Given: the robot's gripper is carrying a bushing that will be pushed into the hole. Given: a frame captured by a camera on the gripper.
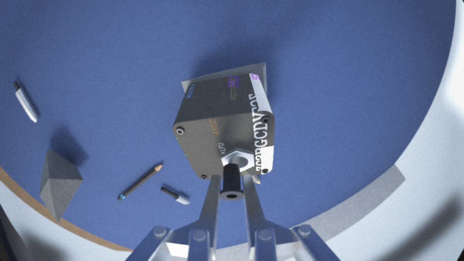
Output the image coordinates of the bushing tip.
(231, 167)

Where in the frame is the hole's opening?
(238, 162)

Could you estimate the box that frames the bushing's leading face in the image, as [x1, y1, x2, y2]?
[223, 163, 239, 172]

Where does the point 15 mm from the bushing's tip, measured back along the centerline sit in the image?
(231, 189)

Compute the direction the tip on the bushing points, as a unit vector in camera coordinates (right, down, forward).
[0.00, -0.68, 0.73]

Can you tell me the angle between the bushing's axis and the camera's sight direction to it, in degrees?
58°

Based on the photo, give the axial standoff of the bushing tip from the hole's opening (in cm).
0.5 cm

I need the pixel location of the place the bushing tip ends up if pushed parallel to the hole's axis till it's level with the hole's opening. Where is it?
(231, 161)

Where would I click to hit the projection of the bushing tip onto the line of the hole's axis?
(238, 169)

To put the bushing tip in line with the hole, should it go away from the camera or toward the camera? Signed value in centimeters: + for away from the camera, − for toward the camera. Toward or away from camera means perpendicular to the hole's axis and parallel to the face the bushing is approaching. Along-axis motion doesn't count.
0.2

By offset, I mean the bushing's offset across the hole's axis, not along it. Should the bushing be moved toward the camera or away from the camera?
away from the camera

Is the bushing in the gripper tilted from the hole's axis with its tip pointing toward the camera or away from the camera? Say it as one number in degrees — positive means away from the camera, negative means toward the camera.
-1

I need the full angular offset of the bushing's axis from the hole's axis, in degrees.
2°
